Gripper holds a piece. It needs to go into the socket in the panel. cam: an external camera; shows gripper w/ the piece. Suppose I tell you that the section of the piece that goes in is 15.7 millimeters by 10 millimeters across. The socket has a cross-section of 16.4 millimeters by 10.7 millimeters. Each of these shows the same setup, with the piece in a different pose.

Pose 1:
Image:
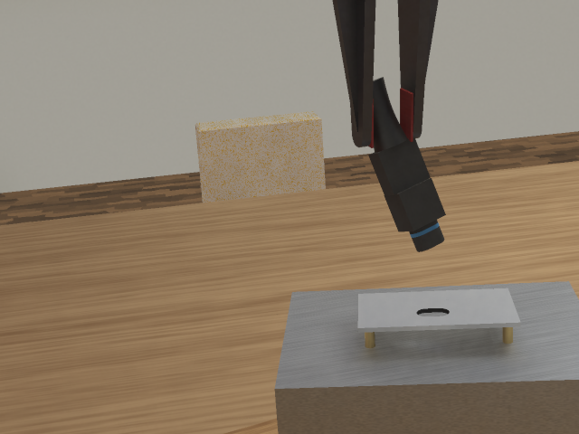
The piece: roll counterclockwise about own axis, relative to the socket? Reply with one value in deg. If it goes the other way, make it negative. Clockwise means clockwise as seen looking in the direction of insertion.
30

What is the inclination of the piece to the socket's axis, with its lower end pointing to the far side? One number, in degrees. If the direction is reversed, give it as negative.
-7

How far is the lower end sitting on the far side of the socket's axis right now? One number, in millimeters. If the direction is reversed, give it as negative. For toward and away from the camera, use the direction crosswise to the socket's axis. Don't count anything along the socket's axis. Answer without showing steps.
8.7
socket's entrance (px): (433, 312)
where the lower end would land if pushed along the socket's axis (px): (432, 305)

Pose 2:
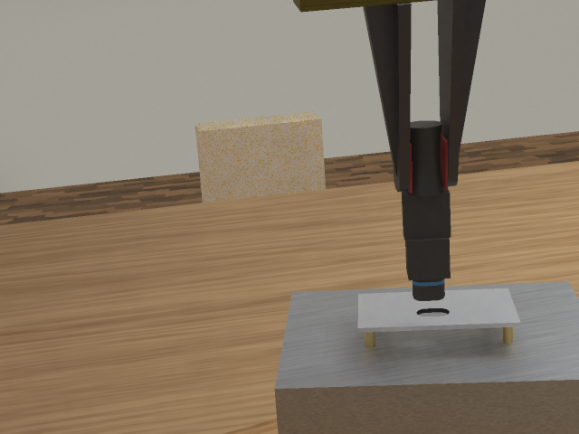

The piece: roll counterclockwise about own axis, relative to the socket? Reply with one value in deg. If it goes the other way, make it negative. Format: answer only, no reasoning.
2

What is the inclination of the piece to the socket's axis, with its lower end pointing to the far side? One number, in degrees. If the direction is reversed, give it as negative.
0

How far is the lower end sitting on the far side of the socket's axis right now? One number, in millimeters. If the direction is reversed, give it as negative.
-5.9
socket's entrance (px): (433, 312)
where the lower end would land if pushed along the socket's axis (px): (429, 316)

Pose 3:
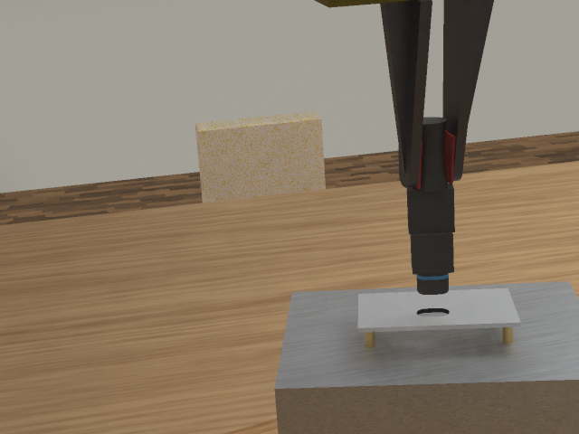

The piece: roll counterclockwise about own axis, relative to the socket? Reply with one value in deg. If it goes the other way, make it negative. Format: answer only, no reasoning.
0

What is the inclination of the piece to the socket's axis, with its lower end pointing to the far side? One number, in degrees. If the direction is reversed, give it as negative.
0

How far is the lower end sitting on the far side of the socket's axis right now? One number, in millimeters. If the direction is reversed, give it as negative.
2.7
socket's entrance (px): (433, 312)
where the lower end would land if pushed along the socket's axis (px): (433, 310)

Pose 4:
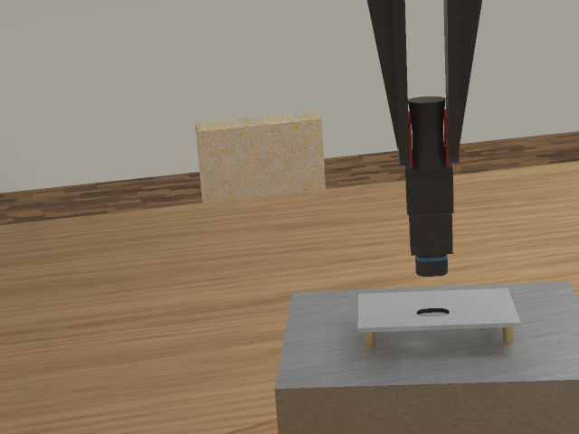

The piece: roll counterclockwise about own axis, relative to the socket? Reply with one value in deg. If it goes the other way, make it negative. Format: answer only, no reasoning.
0

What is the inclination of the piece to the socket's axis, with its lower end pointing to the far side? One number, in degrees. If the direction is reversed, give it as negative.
0

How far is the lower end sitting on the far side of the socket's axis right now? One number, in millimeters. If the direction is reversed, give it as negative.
0.0
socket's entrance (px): (433, 312)
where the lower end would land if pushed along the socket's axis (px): (433, 312)

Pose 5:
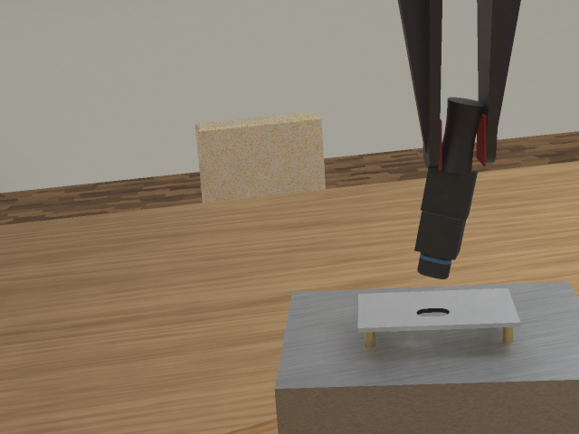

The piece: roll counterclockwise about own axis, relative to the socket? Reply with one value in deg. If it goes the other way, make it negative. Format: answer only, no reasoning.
-14

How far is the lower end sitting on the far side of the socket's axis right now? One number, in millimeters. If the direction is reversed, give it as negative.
-3.0
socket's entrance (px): (433, 312)
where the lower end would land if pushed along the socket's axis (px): (433, 314)

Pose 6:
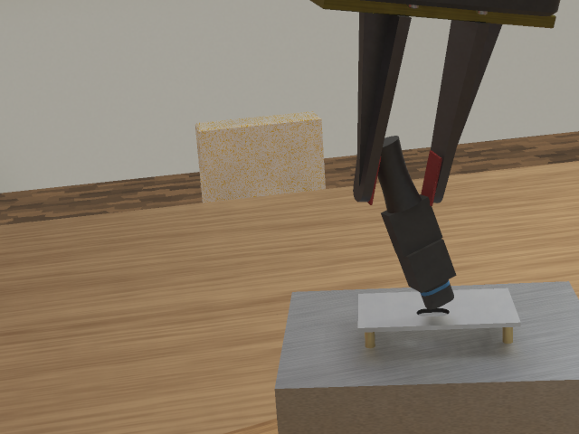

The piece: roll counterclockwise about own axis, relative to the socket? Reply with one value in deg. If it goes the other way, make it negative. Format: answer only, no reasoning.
23
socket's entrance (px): (433, 312)
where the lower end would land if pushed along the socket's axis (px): (440, 312)

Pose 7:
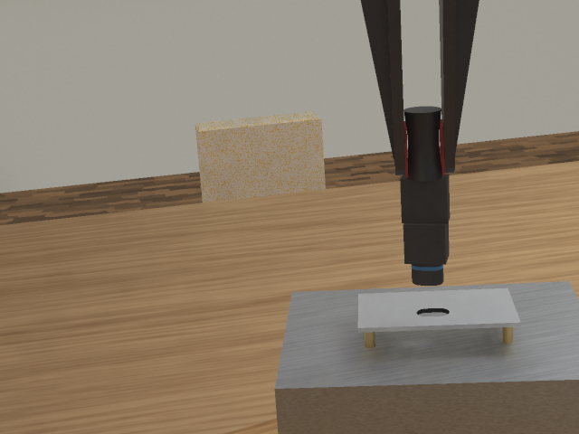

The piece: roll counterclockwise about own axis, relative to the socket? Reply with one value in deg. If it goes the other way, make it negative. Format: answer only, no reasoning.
-11

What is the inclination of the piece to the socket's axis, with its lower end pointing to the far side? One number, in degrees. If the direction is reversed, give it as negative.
0

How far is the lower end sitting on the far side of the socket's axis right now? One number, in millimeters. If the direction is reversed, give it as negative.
-0.3
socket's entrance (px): (433, 312)
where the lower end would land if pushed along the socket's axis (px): (428, 312)

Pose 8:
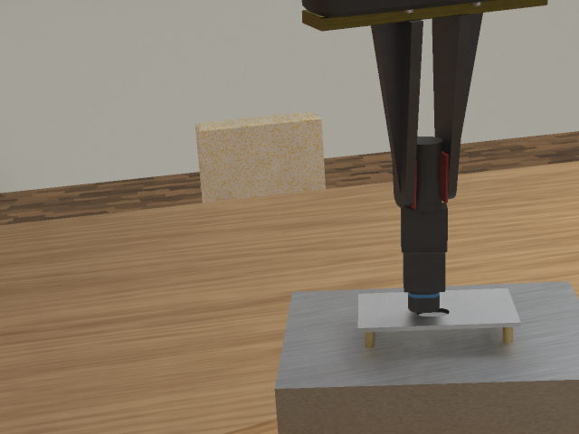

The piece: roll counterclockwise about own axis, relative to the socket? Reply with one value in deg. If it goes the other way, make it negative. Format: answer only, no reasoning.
0

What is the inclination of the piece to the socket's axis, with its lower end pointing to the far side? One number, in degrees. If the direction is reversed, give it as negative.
1

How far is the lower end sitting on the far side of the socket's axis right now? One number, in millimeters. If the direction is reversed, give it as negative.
1.6
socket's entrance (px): (433, 312)
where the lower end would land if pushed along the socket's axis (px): (423, 311)
